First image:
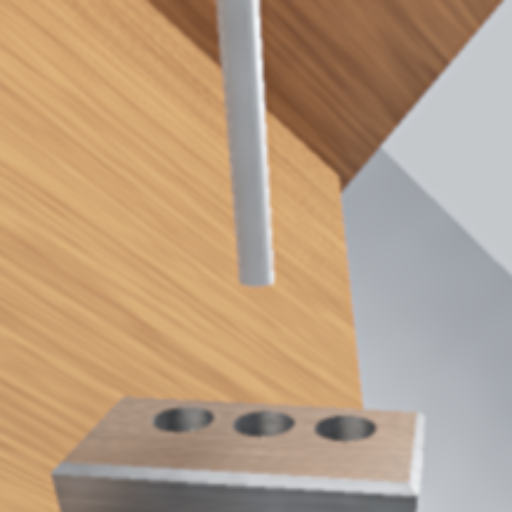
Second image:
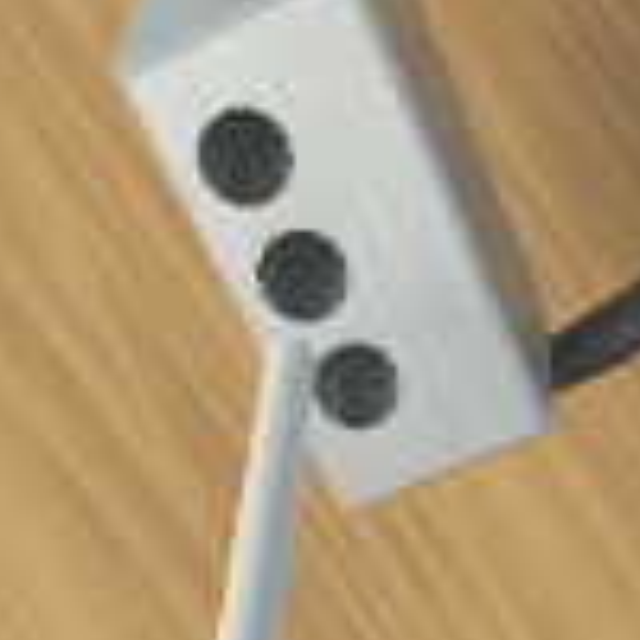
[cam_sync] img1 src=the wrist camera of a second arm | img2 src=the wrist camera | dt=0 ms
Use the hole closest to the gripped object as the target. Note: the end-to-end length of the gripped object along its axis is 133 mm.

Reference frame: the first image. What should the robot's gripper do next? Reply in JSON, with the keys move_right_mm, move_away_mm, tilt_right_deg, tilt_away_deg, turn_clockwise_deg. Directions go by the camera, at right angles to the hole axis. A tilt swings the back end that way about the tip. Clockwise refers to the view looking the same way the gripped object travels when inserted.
{"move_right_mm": -0.5, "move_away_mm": 0.7, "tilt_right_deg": 0, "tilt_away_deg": 0, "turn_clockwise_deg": 0}
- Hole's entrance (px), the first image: (263, 423)
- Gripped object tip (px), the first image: (256, 281)
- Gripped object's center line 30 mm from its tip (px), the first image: (240, 47)
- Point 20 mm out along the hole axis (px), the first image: (255, 306)
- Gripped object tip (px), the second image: (291, 360)
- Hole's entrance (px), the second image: (303, 276)
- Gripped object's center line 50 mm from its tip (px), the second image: (254, 603)
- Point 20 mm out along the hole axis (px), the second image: (292, 351)
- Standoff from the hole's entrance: 24.0 mm
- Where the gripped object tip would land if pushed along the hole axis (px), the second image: (304, 270)
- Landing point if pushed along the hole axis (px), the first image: (266, 425)
